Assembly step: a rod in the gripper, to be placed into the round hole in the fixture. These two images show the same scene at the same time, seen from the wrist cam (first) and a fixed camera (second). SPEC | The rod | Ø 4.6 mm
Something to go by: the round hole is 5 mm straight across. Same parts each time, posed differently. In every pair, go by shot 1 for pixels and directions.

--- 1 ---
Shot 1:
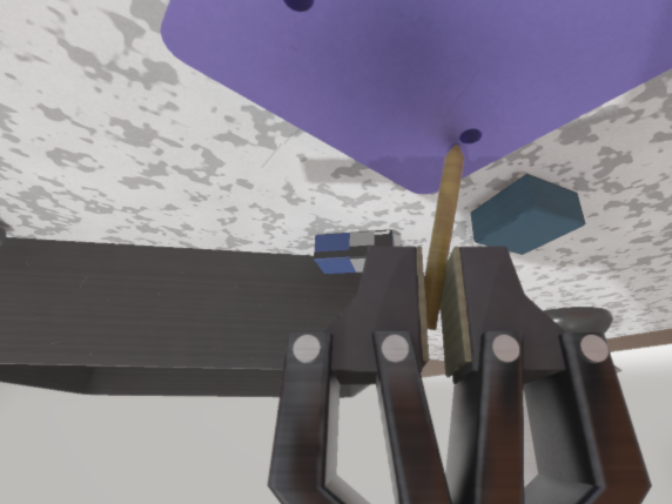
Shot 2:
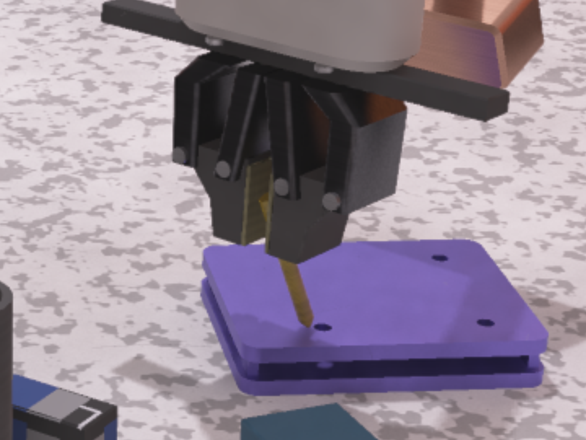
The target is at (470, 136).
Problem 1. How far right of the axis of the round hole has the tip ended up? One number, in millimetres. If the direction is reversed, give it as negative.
-3.4
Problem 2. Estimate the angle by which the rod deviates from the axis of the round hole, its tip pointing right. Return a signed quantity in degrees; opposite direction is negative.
15
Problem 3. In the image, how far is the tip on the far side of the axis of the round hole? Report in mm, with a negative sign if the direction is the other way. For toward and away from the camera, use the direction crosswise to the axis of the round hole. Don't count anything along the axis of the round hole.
2.0
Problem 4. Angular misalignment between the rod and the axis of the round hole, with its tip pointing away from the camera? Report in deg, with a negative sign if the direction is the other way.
-14

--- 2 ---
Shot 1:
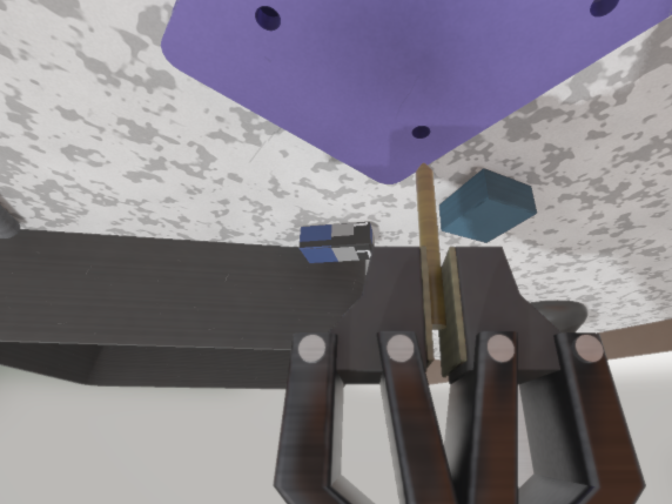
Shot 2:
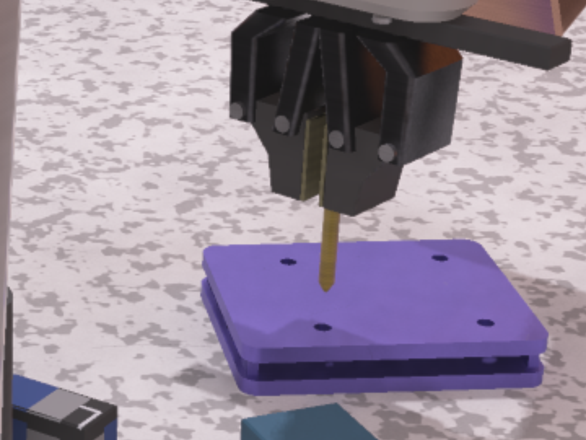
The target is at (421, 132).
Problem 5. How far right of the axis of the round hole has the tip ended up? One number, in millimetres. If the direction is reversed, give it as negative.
0.0
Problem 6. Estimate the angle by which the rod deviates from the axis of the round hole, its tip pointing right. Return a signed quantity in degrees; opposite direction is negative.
0
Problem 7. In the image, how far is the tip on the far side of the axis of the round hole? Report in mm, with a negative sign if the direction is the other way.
0.0
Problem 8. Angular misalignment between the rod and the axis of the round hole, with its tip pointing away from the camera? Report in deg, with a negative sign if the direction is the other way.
0

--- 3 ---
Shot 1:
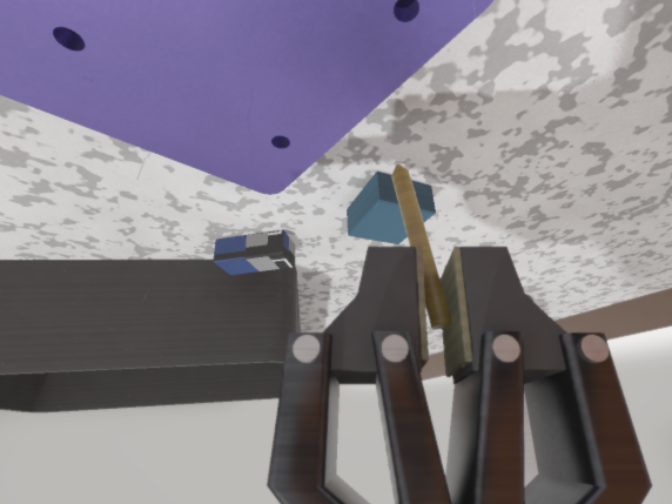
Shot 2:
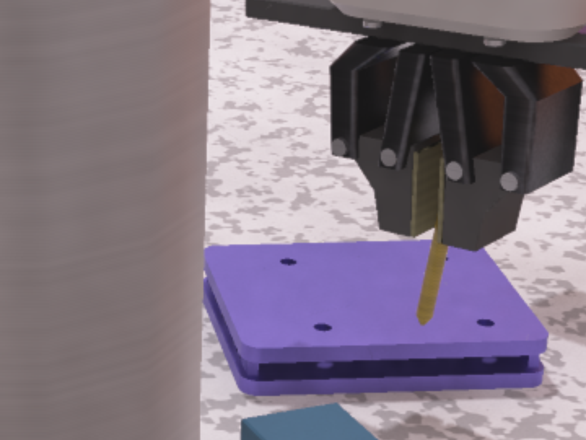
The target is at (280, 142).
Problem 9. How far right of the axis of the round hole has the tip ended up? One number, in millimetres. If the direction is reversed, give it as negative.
30.3
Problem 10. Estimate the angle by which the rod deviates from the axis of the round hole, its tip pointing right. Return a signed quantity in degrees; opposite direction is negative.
-7
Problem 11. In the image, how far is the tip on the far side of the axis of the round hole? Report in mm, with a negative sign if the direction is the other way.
-2.0
